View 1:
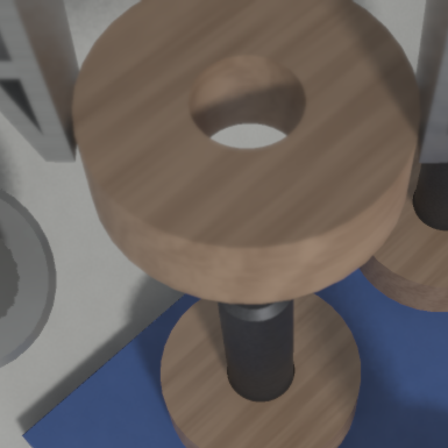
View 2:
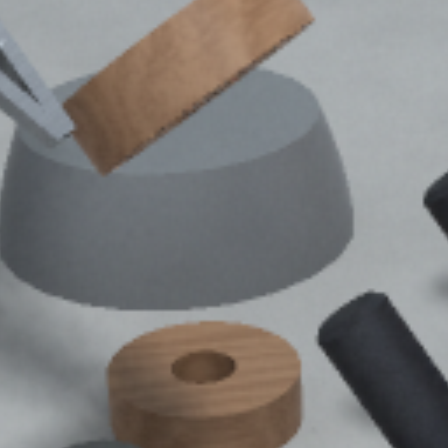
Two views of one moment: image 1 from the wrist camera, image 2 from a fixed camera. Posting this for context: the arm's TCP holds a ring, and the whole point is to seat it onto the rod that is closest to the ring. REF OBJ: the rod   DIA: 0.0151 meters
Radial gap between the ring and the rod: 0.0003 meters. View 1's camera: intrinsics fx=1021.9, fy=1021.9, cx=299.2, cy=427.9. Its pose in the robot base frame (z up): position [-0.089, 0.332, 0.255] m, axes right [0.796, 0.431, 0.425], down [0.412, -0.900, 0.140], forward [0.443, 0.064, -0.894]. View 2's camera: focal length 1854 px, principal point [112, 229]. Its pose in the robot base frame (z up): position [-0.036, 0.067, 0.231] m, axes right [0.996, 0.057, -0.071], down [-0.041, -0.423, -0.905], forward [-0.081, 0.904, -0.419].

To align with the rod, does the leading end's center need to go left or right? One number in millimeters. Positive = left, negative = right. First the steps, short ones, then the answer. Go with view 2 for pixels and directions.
Leading end at [208, 99], rod at [345, 311]
Gap along the axis ≈ 45.6 mm
Pushed straight on, it lands at [357, 308]
Its miss has a component of 10.9 px right
Scale that way ≈ 5.6 px/mm
Offset = 10.9 / 5.6 = 1.9 mm
Final answer: +1.9

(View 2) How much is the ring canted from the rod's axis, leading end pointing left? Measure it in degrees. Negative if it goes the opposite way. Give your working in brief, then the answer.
Leading end at [208, 99]
10 mm back along its center line: [175, 53]
If it were straight, that would be at [175, 53]
The difference has a component of 0.4 px left
At about 5.72 px/mm, that's 0.4 / 5.72 = 0.1 mm
Its rear end leans asin(0.1 / 10) = 1° that way, so its leading end points right
Final answer: -1

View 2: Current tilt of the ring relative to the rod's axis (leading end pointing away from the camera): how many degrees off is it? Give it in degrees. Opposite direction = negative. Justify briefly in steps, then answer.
If it were straight, the ring would be seen about 87° from end-on
It's seen about 91° from end-on
Its rear end leans 91 - 87 = 4° away from the camera, so its leading end points towards the camera
Final answer: -4

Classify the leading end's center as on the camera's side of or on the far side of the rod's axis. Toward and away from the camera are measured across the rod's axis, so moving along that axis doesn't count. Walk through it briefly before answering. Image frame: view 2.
View 2: leading end at [208, 99], rod at [345, 311]
View 1: leading end at [249, 166], rod at [254, 281]
Let g be the gap along the axis, d the offset away from view 2's camera, and s the offset to the right in view 2
s ≈ 1.9 mm
In view 2 it looks 43.9 mm out along the axis: 0.98 g + 0.19 d = 43.9
In view 1 it looks 16.6 mm out along the axis: 0.45 g + 0.85 d - 0.27 s = 16.6
Solving: g = 45.6 mm, d = -4.0 mm
Final answer: camera's side

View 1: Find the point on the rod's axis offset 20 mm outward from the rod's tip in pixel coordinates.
[250, 228]

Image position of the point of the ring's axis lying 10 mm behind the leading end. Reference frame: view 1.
[247, 120]

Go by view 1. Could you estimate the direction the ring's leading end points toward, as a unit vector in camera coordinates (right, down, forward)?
[-0.02, 0.40, 0.92]

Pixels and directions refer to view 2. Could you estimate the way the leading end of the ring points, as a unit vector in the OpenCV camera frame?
[0.59, 0.81, 0.00]

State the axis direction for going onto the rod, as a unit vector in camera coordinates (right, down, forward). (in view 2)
[0.59, 0.81, 0.08]

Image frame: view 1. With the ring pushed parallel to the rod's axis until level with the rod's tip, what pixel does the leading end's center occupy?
[258, 303]
